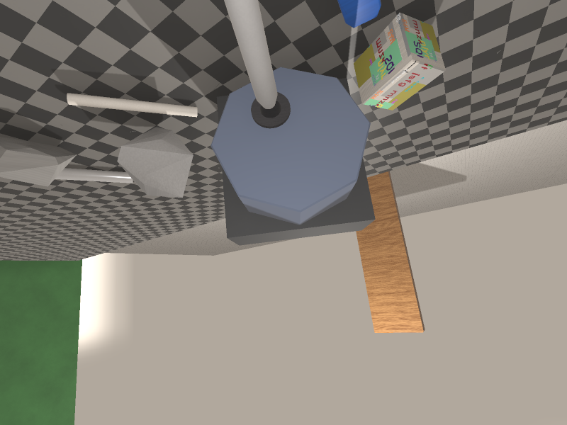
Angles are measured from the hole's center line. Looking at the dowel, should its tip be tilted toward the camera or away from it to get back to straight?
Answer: away

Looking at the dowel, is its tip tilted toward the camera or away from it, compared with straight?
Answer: toward

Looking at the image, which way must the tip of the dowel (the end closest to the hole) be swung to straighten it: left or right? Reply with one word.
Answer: left

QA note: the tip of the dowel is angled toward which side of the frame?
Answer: Right

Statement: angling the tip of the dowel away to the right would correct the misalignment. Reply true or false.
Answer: false
